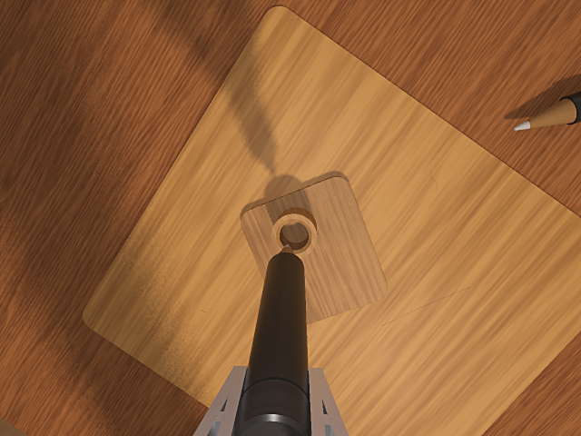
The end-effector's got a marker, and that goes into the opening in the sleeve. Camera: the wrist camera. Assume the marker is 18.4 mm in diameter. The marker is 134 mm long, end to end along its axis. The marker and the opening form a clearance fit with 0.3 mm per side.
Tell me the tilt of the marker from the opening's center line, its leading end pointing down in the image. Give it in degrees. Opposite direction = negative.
-7
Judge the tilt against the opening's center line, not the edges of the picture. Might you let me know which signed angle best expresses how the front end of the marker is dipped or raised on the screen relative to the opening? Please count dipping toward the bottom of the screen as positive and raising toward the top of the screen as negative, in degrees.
-7°
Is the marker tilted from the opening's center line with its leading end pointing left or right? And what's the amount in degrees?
3° left
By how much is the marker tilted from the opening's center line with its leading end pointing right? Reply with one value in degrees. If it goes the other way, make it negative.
-3
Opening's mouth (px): (293, 236)
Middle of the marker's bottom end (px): (287, 245)
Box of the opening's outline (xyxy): [279, 222, 308, 251]
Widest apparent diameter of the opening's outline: 30 px
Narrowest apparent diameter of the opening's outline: 29 px
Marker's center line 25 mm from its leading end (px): (286, 263)
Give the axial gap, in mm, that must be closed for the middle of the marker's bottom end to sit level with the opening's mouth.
Hard to tell from nearly end-on: roughly 2 to 27 mm. A side view would settle it.
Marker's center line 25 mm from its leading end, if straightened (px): (283, 257)
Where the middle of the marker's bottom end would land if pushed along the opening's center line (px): (290, 237)
